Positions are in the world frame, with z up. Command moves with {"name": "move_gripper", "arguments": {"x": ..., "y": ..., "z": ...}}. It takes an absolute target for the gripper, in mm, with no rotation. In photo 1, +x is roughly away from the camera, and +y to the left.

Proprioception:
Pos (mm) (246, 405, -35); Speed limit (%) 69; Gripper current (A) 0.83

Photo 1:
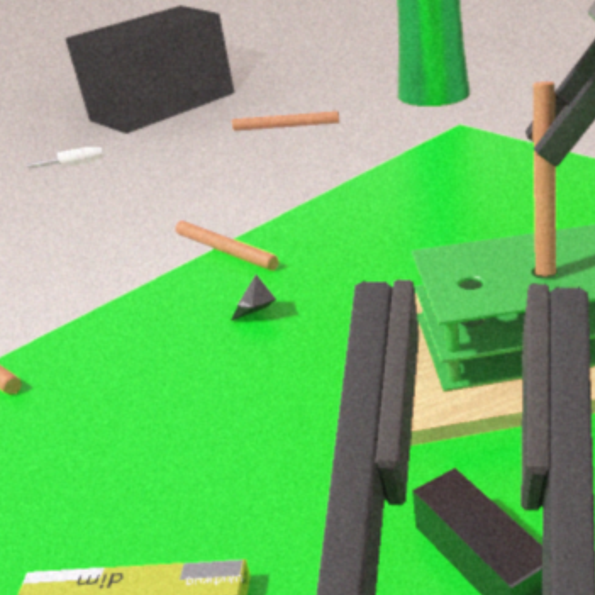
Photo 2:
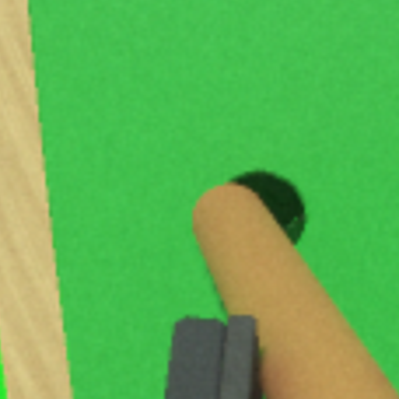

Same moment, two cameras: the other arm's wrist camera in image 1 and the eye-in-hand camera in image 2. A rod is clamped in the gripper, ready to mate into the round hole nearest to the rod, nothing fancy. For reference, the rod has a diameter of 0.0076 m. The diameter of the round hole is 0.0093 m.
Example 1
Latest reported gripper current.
0.83 A
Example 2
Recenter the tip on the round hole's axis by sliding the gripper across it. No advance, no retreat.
{"name": "move_gripper", "arguments": {"x": 249, "y": 405, "z": -35}}
